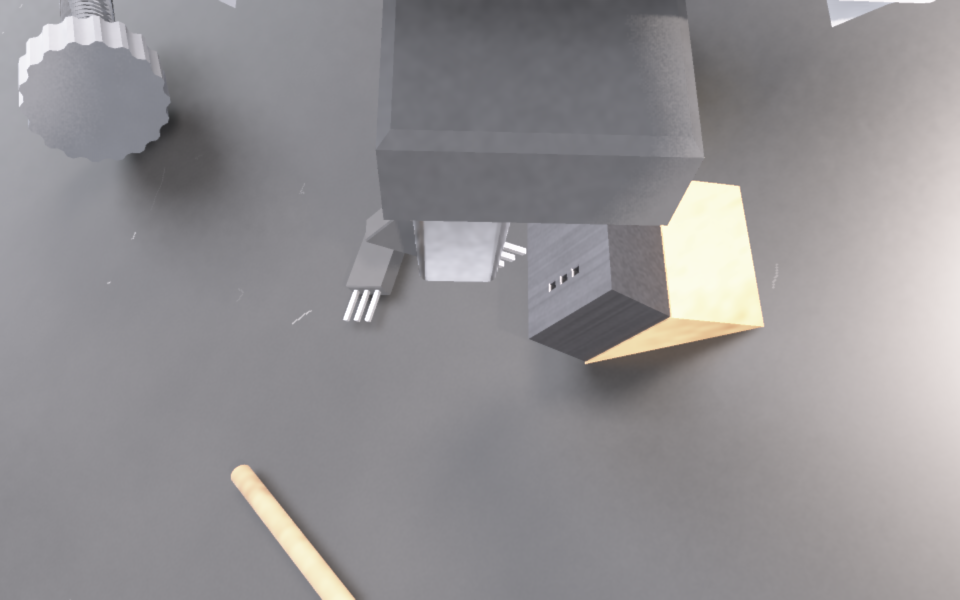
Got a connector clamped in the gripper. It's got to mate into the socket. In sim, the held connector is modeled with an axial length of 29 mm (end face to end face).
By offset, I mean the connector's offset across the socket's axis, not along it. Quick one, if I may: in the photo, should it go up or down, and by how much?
Up, 0.6 mm
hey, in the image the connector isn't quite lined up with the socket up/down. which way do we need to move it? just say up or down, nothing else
up
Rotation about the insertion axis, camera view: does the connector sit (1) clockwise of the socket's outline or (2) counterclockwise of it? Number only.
1
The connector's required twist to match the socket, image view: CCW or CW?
CCW
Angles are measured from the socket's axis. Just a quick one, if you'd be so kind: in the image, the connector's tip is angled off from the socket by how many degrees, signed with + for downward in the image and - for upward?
-6°
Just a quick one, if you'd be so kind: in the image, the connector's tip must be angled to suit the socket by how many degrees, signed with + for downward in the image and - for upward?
+6°
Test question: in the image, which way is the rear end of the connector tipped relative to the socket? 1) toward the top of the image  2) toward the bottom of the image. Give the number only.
2
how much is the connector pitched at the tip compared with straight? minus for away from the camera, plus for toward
-3°
